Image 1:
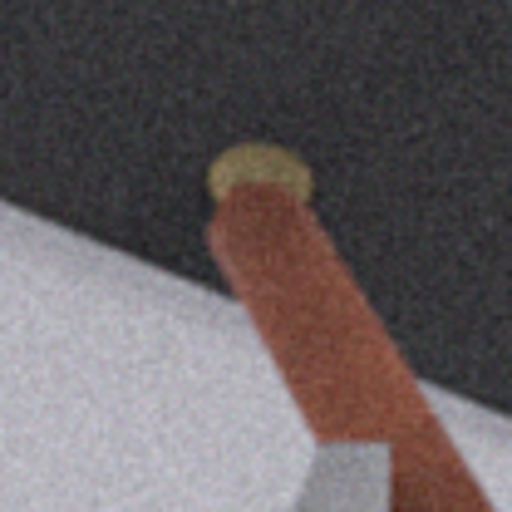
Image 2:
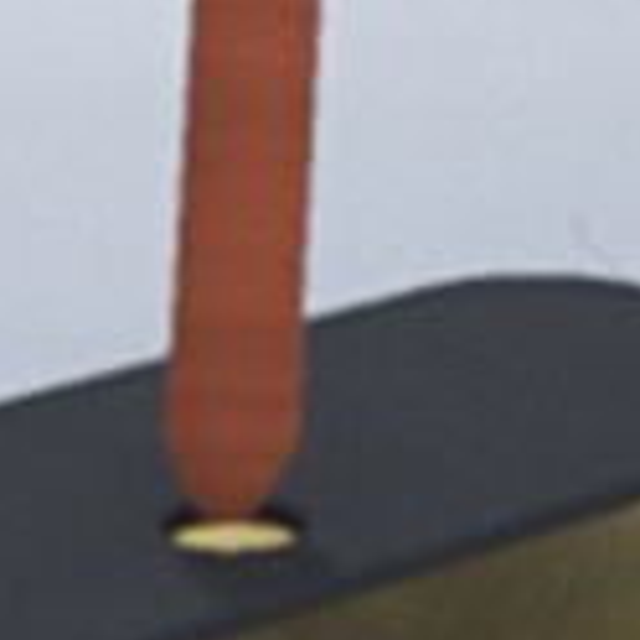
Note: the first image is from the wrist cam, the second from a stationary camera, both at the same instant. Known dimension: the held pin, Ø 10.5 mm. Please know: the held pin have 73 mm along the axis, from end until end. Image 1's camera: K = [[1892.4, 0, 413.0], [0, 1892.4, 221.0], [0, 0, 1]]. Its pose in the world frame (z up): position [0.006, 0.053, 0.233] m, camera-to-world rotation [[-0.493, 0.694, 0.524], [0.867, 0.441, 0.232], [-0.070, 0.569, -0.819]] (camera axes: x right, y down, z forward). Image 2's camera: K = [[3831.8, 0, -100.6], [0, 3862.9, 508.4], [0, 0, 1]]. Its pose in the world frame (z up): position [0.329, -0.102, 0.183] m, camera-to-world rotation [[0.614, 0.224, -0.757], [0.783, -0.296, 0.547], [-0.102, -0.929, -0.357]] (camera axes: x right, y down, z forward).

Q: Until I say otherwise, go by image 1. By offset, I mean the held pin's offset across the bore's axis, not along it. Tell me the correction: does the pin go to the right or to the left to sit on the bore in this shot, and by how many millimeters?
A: To the right, 1.9 millimeters
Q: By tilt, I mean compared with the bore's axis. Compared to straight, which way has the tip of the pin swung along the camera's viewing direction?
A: Away from the camera
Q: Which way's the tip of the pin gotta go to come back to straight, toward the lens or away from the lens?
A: Toward
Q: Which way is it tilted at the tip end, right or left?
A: left
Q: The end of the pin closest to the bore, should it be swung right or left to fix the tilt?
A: It should be swung right.
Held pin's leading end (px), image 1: (241, 195)
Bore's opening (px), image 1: (260, 191)
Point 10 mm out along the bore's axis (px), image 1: (253, 249)
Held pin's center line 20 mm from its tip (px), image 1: (302, 302)
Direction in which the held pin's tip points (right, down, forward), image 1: [-0.37, -0.52, 0.77]
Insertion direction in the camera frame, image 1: [0.00, -0.60, 0.80]
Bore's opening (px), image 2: (233, 522)
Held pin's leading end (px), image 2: (225, 520)
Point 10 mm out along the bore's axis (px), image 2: (231, 400)
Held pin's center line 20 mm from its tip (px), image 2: (240, 265)
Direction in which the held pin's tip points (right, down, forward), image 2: [-0.06, 1.00, -0.05]
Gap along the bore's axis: 0.8 mm
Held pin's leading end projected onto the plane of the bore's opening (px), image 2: (225, 530)
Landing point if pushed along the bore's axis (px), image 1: (241, 190)
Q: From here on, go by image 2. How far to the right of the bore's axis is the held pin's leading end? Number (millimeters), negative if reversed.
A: -0.6
